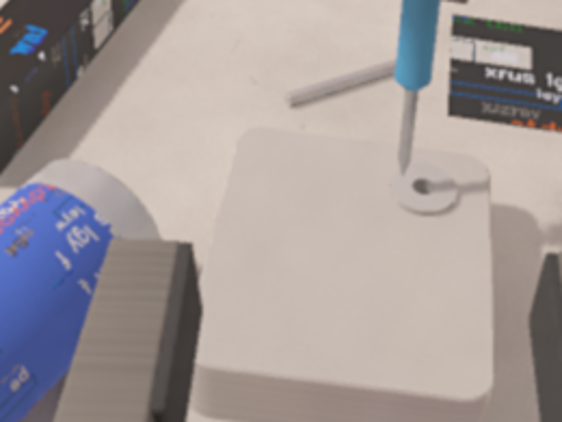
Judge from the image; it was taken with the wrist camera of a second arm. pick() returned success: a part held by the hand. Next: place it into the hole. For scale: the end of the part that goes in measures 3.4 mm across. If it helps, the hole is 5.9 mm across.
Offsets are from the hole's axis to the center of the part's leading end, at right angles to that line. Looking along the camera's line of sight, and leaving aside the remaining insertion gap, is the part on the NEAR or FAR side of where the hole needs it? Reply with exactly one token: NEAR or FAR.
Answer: NEAR
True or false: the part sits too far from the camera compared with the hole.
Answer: False
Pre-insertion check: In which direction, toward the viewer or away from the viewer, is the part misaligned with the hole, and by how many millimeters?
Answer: Toward the viewer, 3 mm
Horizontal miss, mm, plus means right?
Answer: -6 mm
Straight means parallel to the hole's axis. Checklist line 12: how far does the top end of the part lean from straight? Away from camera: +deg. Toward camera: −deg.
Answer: 12°
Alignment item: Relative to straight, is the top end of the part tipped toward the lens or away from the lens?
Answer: The top end is tipped 12° away from the lens.
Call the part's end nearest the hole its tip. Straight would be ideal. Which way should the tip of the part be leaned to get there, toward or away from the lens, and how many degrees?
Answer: Away from the lens, 12°
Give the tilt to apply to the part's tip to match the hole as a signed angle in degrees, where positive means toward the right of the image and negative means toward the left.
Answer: -4°
